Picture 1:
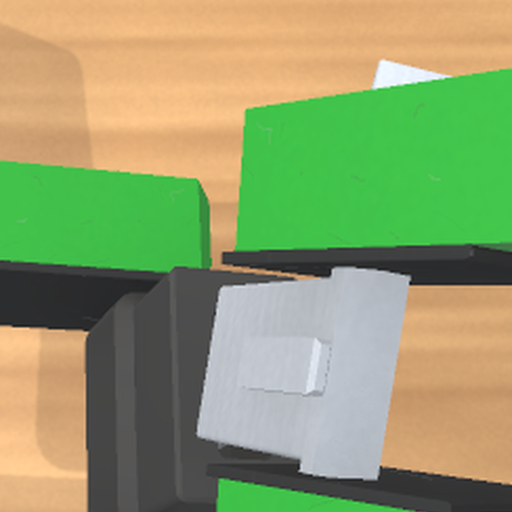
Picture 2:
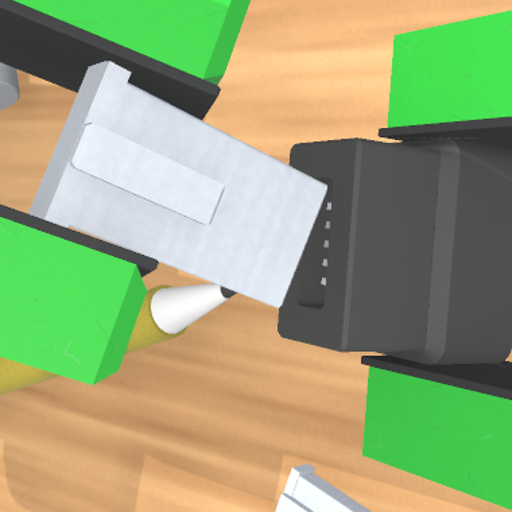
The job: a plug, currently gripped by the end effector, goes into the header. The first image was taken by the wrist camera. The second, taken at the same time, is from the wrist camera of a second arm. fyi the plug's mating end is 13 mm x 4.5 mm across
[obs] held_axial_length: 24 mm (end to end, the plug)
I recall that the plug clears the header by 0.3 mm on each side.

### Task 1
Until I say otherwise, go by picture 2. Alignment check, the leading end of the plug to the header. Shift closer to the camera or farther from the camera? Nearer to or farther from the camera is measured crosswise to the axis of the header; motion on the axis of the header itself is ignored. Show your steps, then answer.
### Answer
Picture 2: tip at (294, 244), header at (314, 242)
Picture 1: tip at (231, 365), header at (242, 384)
Let g be the gap along the axis, d the offset away from picture 2's camera, and s the offset downward in picture 2
s ≈ 0.3 mm
In picture 2 it looks 2.0 mm out along the axis: 0.83 g + 0.56 d = 2.0
In picture 1 it looks -1.9 mm across the axis (down is positive): 0.56 d - 0.83 s = -1.9
Solving: g = 4.4 mm, d = -2.9 mm
Answer: farther
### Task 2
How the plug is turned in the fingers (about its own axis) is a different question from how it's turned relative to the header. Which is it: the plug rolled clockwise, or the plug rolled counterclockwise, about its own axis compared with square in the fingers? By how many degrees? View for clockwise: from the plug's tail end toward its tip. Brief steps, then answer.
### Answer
Across its tip, its midline runs from (270, 305) to (318, 184)
Square in the fingers, that would run from (273, 306) to (314, 184)
So it's rolled about 6° clockwise
Answer: 6° clockwise
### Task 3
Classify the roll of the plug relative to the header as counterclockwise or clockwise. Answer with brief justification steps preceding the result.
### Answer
Across its tip, its midline runs from (270, 305) to (318, 184)
Matched to the header, that would run from (273, 306) to (314, 184)
So it's rolled about 6° clockwise
Answer: clockwise
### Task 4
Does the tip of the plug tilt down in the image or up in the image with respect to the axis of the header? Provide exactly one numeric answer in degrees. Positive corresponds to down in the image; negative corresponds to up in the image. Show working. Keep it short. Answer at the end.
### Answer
Tip at (294, 244)
20 mm back along its center line: (114, 163)
If it were straight, that would be at (100, 230)
The difference has a component of 68.4 px up in the image
At about 11.61 px/mm, that's 68.4 / 11.61 = 5.9 mm
Its tail end leans asin(5.9 / 20) = 17° that way, so its tip points down in the image
Answer: 17
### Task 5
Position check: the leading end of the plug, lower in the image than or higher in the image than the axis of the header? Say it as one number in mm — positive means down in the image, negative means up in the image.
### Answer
0.3
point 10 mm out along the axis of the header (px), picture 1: (289, 352)
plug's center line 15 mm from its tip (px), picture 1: (303, 370)
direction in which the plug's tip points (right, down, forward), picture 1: [-0.32, -0.05, 0.95]
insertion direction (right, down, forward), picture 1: [-0.33, 0.25, 0.91]
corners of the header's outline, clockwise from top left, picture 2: (305, 178), (333, 177), (323, 310), (296, 305)
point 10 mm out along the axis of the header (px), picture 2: (230, 236)
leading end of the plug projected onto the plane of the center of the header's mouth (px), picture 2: (329, 247)
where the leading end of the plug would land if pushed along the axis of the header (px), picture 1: (213, 378)
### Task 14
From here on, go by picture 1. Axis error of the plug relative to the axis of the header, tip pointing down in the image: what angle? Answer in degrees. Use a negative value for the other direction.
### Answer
-17
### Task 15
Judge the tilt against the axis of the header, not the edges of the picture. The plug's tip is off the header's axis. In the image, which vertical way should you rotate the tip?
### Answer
Down
